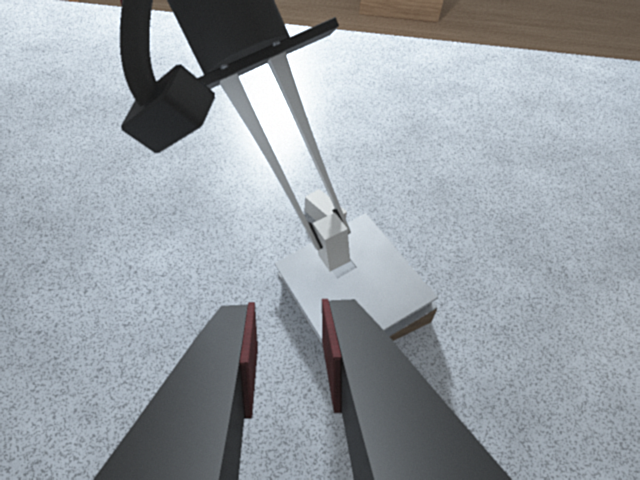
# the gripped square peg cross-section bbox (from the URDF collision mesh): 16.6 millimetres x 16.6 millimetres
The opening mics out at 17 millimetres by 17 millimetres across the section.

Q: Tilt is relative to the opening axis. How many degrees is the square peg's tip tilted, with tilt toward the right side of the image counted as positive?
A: -2°
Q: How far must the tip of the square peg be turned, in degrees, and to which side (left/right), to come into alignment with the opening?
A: 2 degrees, right
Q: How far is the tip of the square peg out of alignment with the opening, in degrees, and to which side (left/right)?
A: 2 degrees, left
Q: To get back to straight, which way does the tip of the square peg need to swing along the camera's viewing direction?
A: Away from the camera
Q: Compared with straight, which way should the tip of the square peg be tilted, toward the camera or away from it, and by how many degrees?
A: Away from the camera, 2°
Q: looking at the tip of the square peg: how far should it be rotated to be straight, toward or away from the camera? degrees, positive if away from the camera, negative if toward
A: +2°
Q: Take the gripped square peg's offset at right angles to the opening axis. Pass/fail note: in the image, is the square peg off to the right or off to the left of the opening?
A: Off to the left
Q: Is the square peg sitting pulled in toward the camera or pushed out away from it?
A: Pulled in toward the camera, 4 mm.
